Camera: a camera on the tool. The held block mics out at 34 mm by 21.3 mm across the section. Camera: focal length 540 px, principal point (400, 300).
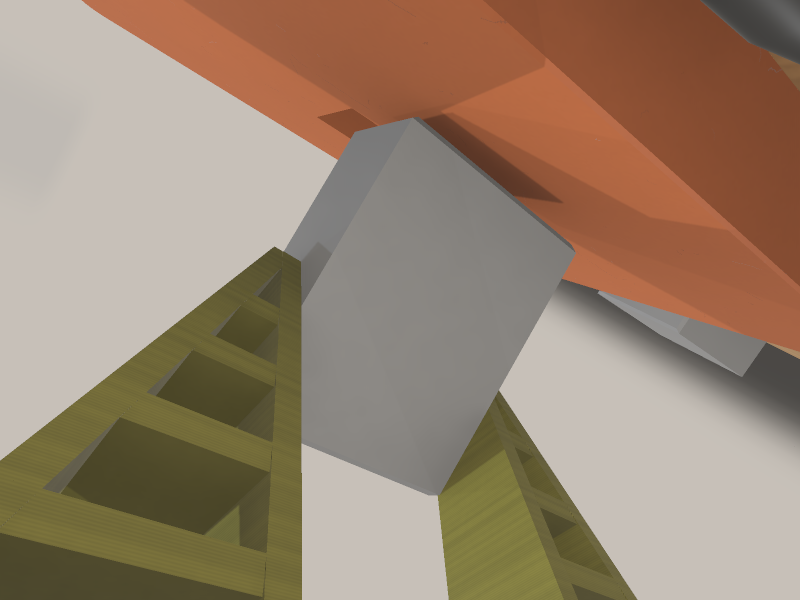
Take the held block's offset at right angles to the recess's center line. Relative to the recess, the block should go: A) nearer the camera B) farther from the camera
B

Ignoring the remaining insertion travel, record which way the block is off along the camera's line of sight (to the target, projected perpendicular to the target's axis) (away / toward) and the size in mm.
Toward, 24.9 mm

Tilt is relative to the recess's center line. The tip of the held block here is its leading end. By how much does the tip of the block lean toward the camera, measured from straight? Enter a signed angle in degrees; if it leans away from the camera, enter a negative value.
-4°

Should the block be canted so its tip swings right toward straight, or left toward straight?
Left

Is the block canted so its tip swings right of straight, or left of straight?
Right

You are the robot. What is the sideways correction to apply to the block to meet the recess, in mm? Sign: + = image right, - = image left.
-11.1 mm

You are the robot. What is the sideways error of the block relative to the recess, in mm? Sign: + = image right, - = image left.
+11.1 mm

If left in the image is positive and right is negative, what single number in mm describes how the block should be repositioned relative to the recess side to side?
+11.1 mm
